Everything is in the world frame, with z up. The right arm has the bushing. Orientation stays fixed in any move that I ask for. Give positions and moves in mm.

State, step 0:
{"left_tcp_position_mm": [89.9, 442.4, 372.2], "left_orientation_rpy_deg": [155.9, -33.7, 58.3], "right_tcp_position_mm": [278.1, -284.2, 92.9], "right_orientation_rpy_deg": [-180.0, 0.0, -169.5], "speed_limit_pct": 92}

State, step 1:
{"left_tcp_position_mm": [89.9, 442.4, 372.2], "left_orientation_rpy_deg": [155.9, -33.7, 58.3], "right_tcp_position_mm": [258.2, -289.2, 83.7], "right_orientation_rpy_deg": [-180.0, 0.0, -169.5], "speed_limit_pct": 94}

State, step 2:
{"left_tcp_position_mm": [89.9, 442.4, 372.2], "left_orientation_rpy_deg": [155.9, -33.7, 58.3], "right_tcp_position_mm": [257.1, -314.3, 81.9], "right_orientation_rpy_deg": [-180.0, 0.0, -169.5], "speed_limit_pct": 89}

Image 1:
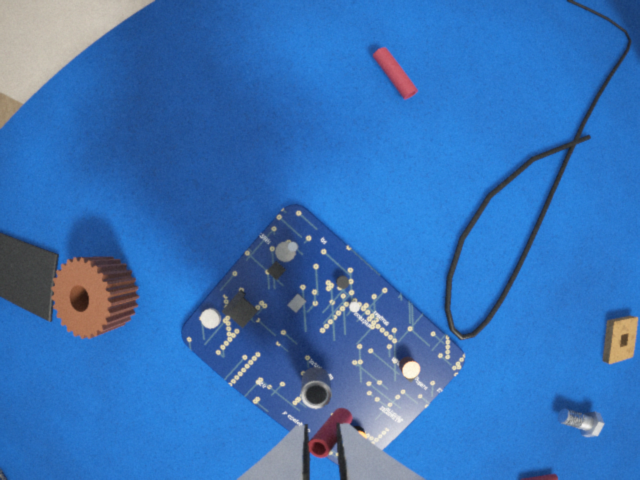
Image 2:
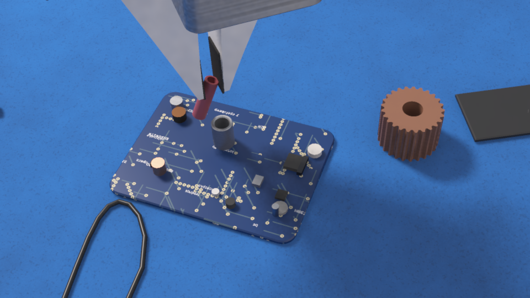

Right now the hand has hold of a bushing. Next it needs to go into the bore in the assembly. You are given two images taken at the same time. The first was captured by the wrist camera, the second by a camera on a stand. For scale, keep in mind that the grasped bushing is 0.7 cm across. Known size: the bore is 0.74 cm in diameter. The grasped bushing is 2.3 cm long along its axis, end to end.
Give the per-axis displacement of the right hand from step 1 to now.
[-1.1, -25.1, -1.8]
